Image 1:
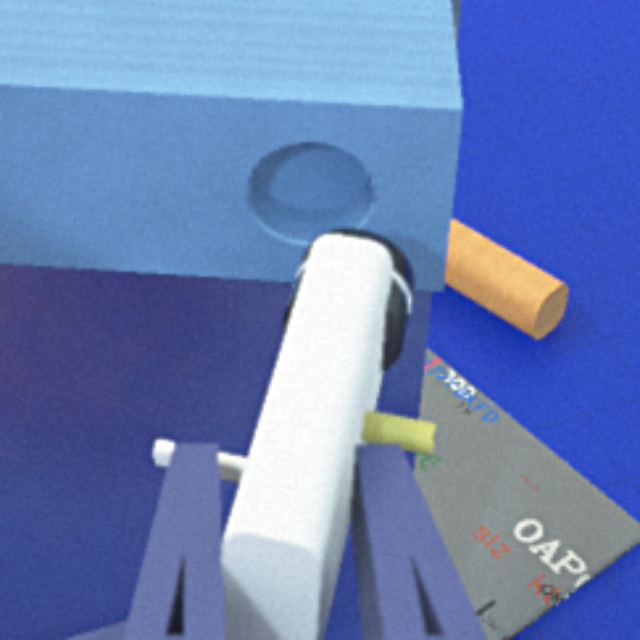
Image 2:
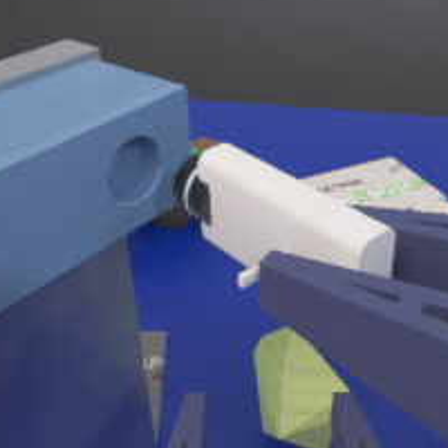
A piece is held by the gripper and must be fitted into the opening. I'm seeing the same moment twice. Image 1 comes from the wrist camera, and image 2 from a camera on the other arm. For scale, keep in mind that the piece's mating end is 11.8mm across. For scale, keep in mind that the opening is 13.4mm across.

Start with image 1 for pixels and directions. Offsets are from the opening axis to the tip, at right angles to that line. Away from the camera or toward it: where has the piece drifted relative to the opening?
Away from it

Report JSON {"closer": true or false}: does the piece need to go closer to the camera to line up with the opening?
{"closer": true}

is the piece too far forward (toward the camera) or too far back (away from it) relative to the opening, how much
too far back, 0.8 mm

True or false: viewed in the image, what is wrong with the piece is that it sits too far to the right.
True

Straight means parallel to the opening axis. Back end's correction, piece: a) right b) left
a
